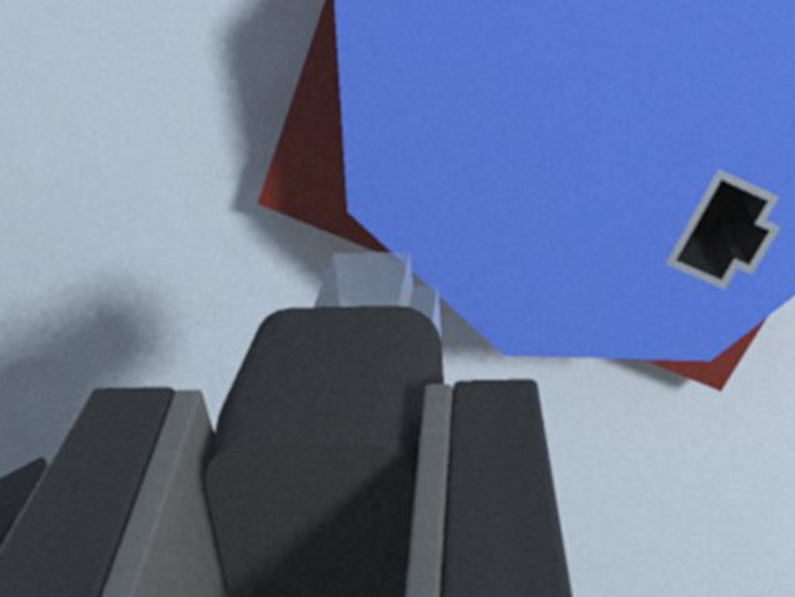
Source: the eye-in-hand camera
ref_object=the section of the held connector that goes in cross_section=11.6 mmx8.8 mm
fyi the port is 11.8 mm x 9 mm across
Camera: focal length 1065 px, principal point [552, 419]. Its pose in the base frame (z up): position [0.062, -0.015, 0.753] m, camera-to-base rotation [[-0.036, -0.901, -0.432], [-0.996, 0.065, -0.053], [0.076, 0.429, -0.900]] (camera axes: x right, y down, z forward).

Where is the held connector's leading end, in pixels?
[378, 311]
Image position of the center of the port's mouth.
[721, 230]
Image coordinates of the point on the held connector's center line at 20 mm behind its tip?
[347, 431]
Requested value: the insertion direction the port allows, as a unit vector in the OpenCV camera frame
[-0.03, -0.53, 0.85]
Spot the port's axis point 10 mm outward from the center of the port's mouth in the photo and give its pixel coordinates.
[735, 262]
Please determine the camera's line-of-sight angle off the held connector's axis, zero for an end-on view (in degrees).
27
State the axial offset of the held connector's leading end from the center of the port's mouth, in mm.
39.5
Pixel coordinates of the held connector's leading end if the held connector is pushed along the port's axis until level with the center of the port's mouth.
[415, 168]
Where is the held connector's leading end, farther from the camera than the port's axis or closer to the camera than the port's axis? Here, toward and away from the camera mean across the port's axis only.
Closer
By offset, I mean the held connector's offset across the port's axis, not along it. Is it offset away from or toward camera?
Toward
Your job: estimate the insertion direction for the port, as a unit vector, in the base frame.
[0.11, -0.05, -0.99]
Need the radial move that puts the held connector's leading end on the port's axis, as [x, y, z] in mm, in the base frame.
[-9.6, -37.7, 1.0]
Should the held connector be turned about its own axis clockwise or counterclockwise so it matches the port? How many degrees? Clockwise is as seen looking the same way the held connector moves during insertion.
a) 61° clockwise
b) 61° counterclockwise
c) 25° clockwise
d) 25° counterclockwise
c
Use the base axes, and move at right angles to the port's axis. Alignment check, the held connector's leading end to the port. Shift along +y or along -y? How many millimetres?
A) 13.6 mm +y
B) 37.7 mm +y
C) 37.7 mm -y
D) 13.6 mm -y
C
